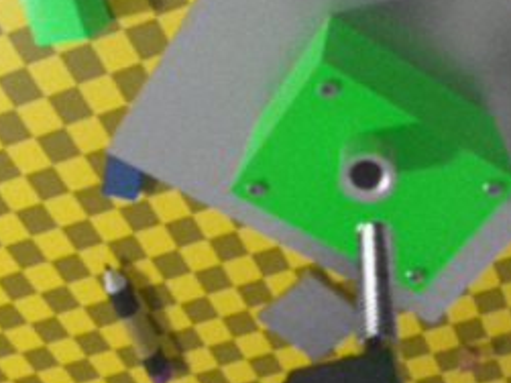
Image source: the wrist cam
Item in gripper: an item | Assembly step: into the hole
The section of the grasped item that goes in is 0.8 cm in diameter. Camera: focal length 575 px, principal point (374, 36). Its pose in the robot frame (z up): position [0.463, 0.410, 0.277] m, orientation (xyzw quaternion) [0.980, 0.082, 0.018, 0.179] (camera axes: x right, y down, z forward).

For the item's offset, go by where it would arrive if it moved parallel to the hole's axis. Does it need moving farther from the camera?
Yes.
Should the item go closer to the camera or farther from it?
Farther
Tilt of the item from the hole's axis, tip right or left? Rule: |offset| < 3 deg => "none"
none
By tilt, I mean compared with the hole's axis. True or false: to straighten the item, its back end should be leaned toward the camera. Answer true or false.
true
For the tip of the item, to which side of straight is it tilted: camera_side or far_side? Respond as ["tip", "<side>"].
["tip", "camera_side"]
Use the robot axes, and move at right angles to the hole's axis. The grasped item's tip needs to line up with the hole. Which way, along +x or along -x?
-x
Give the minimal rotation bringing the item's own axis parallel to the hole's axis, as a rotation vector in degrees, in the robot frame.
[-4, -1, 0]
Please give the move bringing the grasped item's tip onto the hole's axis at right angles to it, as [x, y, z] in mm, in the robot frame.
[-1.6, -1.5, 0.0]
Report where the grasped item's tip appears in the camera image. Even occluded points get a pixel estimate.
(374, 232)
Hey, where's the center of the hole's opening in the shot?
(366, 177)
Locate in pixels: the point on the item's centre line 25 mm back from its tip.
(376, 334)
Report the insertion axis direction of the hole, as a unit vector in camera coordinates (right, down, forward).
[-0.01, -0.35, 0.94]
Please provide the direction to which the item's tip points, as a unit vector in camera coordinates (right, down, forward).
[-0.02, -0.42, 0.91]
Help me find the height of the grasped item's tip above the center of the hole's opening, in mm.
22.2 mm
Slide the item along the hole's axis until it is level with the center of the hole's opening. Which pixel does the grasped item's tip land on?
(373, 173)
